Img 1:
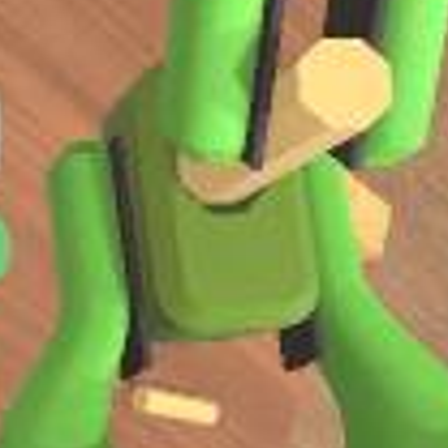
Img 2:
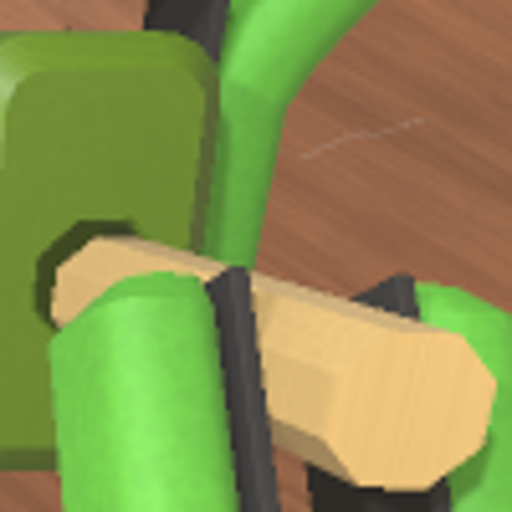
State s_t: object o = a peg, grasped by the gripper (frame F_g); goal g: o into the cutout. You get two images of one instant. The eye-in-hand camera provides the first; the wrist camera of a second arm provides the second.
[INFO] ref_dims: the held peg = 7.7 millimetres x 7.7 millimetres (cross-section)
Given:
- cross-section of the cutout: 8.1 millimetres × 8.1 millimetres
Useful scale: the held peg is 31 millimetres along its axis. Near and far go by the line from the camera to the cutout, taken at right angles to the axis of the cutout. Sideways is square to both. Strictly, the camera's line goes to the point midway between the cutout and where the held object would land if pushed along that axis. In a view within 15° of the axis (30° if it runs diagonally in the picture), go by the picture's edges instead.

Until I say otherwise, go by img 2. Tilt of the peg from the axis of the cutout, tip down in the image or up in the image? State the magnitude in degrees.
0.0°

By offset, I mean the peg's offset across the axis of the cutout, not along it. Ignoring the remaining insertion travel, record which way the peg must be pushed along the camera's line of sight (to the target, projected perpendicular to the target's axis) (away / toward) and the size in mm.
Toward, 1 mm

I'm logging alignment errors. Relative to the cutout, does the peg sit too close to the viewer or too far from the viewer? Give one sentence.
It sits too far from the viewer.

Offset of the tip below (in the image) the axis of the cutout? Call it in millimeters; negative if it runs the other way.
0

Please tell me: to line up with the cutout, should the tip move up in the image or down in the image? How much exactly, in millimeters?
0 mm

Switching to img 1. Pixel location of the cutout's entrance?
(223, 174)

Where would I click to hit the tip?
(215, 168)

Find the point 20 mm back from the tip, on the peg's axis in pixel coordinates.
(291, 118)

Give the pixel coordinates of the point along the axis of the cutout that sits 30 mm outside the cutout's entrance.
(349, 94)

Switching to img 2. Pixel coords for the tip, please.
(110, 294)

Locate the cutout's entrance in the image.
(98, 283)

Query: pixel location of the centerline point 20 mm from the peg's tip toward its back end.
(278, 360)

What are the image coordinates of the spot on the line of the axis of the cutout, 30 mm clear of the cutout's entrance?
(380, 390)

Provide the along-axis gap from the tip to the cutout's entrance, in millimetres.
0

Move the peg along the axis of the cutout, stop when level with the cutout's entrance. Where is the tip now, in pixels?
(109, 294)

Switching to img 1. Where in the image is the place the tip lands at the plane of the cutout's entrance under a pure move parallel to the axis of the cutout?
(215, 168)
